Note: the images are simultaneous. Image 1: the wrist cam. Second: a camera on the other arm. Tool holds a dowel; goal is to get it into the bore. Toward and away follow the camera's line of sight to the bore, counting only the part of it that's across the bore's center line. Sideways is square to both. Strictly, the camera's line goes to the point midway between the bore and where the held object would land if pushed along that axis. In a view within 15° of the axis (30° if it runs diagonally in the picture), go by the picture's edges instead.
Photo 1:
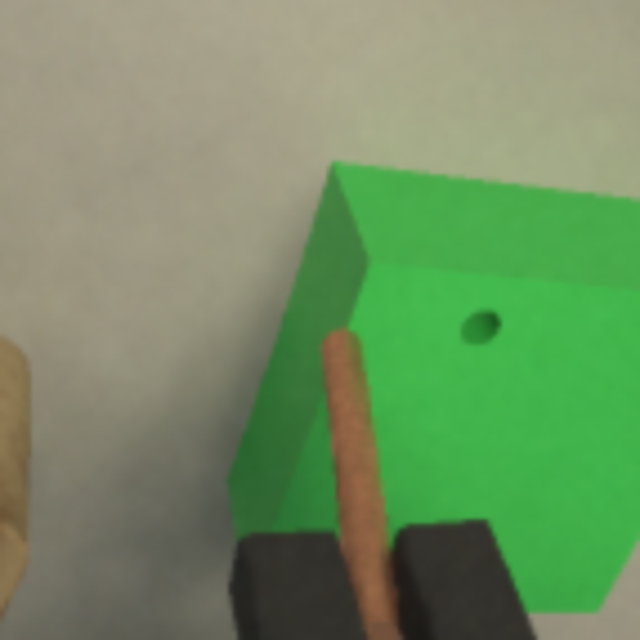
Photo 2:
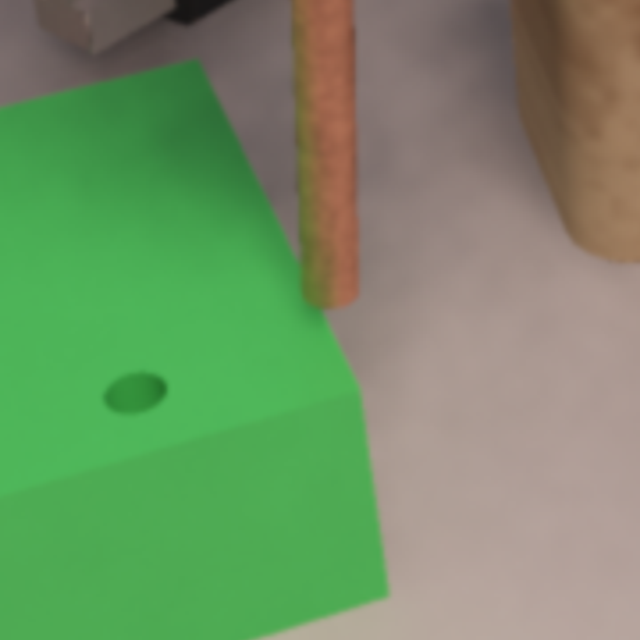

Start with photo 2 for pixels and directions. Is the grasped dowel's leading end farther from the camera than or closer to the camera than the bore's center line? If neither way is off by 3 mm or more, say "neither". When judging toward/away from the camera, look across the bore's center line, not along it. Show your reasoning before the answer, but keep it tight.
Photo 2: tip at (330, 291), bore at (135, 393)
Photo 1: tip at (341, 346), bore at (480, 328)
Let g be the gap along the axis, d the offset away from photo 2's camera, and s the offset to the right in photo 2
s ≈ 19.4 mm
In photo 2 it looks 5.1 mm out along the axis: 0.77 g + 0.64 d - 0.04 s = 5.1
In photo 1 it looks -17.8 mm across the axis (right is positive): -0.73 d - 0.68 s = -17.8
Solving: g = 2.4 mm, d = 6.3 mm
Final answer: Farther

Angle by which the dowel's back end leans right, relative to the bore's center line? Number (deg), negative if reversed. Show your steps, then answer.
Tip at (330, 291)
30 mm back along its center line: (322, 13)
If it were straight, that would be at (290, 23)
The difference has a component of 33.7 px right
At about 11.52 px/mm, that's 33.7 / 11.52 = 2.9 mm
Its back end leans asin(2.9 / 30) = 6° that way, so its tip points left
Final answer: 6

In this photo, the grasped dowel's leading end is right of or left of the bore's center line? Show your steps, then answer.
Tip at (330, 291), bore at (135, 393)
Gap along the axis ≈ 2.4 mm
Pushed straight in, it lands at (333, 311)
Its miss has a component of 209.4 px right
Scale that way ≈ 10.81 px/mm
Offset = 209.4 / 10.81 = 19.4 mm
Final answer: Right
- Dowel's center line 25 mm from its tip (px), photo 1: (357, 469)
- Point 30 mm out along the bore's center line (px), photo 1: (542, 471)
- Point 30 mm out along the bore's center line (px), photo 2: (75, 124)
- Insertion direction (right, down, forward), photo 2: [0.06, 0.81, 0.59]
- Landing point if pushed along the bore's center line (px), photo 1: (338, 335)
